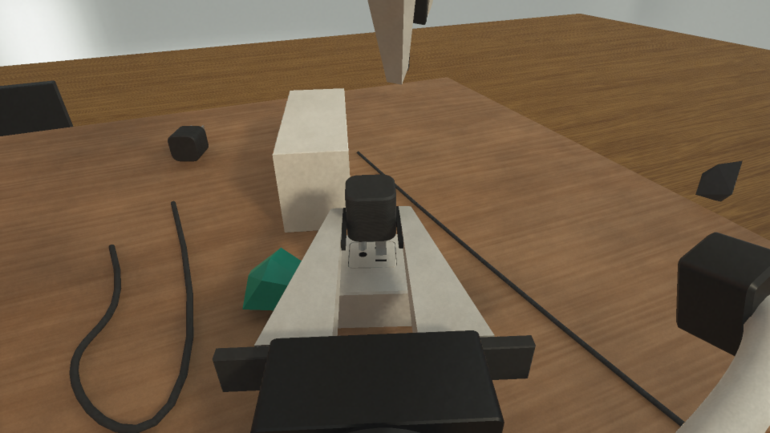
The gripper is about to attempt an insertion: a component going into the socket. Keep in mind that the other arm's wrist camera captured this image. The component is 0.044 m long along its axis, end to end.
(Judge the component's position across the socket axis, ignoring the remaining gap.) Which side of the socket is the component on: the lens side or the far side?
the lens side

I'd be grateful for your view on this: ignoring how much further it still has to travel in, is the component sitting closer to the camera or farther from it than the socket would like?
closer
